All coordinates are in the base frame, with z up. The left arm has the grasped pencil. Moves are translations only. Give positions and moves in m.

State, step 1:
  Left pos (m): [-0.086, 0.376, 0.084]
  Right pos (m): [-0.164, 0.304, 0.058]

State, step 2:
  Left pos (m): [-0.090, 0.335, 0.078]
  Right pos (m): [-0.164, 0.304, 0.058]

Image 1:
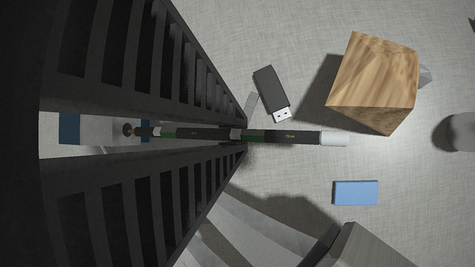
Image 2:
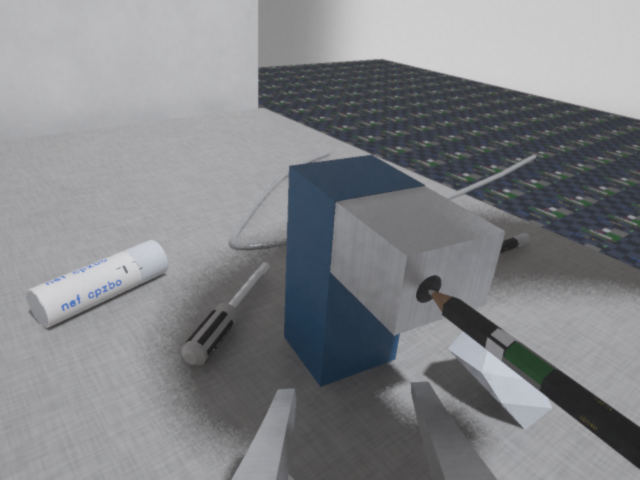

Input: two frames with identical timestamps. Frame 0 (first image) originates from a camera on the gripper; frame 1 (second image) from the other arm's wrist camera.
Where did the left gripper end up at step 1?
[-0.086, 0.376, 0.084]
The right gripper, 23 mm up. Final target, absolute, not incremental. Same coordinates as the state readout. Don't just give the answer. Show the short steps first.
Now at [-0.164, 0.304, 0.058]
Move by [0.000, 0.000, 0.023]
x: -0.164 + 0.000 = -0.164
y: 0.304 + 0.000 = 0.304
z: 0.058 + 0.023 = 0.081
=> [-0.164, 0.304, 0.081]
